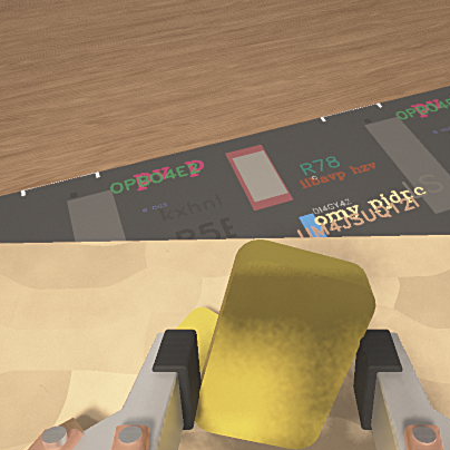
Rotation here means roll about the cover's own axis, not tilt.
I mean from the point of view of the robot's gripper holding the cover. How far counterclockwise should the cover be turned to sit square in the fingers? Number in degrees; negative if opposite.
+16
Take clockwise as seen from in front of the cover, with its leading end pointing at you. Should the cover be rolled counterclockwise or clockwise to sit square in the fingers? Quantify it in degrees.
clockwise, 16°
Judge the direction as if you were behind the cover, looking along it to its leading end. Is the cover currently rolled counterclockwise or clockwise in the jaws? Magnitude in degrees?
clockwise, 16°
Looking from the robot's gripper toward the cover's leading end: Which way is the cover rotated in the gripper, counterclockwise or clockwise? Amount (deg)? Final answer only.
clockwise, 16°
